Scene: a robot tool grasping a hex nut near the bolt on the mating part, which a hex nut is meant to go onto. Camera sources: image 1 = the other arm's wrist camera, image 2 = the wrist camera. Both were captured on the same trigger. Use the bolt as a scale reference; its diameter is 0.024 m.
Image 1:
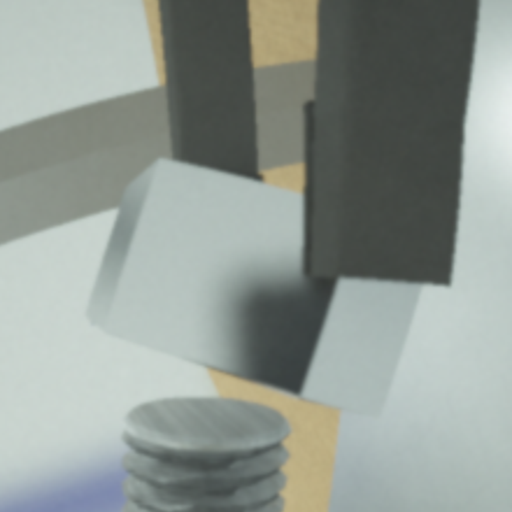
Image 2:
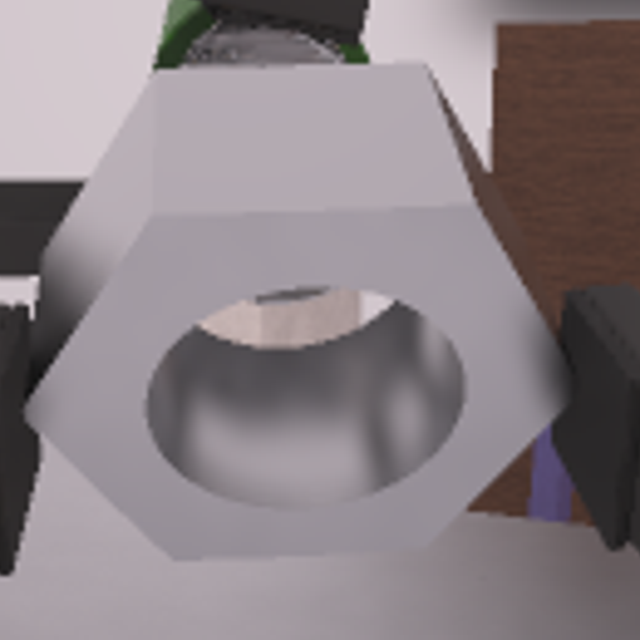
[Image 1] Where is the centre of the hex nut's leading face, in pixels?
(226, 364)
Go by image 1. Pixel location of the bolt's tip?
(206, 414)
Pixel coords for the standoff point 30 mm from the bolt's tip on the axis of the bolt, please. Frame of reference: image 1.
(211, 193)
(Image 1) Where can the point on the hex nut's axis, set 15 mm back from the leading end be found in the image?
(259, 261)
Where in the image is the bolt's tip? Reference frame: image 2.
(280, 197)
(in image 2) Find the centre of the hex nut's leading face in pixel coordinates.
(287, 247)
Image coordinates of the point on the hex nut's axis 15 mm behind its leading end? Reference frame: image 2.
(301, 361)
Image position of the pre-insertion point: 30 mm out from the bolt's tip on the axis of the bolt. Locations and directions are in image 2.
(304, 325)
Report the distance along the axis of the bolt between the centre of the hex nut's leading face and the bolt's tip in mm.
6.9 mm
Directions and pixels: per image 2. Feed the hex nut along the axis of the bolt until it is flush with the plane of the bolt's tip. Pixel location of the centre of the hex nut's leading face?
(283, 223)
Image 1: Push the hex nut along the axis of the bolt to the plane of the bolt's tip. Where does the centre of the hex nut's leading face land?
(224, 413)
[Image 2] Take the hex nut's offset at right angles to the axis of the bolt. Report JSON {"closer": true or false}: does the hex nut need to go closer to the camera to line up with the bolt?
{"closer": true}
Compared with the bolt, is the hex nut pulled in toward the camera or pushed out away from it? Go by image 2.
Pushed out
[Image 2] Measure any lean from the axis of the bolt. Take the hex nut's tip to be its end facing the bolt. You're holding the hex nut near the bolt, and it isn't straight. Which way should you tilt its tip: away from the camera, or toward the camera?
away
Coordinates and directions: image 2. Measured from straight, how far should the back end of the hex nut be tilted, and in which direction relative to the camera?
18°, toward the camera
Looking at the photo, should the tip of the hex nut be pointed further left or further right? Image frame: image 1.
It should be pointed further right.
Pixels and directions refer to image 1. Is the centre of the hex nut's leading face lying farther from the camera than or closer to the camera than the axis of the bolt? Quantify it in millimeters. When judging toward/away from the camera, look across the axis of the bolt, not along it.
1.0 mm farther
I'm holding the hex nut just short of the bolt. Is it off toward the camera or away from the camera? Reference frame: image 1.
It's off away from the camera.
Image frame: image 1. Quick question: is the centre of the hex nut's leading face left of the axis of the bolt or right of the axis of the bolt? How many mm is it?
2.4 mm right
